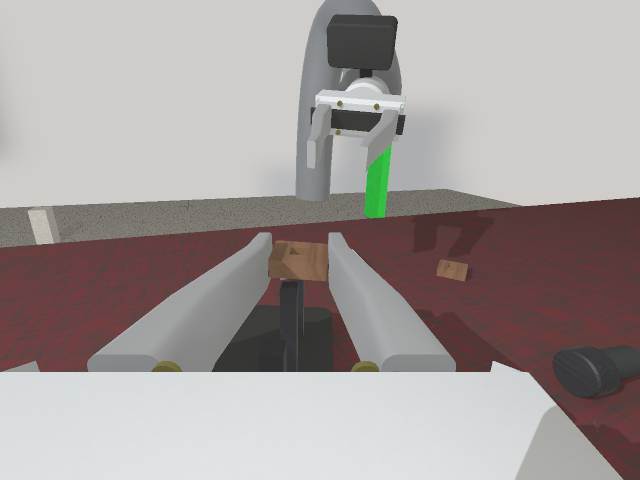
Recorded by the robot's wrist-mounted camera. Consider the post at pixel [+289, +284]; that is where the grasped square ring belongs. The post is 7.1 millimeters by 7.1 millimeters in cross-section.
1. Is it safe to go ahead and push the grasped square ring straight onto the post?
Not yet. Tilt the grasped square ring's tail end 3 degrees left, pivoting on its leading end. Shift the grasped square ring 4.6 mm left and 13.8 mm to the near side. Then push it straight on.
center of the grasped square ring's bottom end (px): (299, 267)
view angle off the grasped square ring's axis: 66 degrees
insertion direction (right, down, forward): [-0.03, 0.95, 0.32]
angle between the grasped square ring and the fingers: 90 degrees
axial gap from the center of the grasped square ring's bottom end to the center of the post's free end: 1.7 mm
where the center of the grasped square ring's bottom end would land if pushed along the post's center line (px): (299, 270)
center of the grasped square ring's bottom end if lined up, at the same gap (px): (289, 280)
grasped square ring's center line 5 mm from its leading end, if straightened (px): (299, 257)
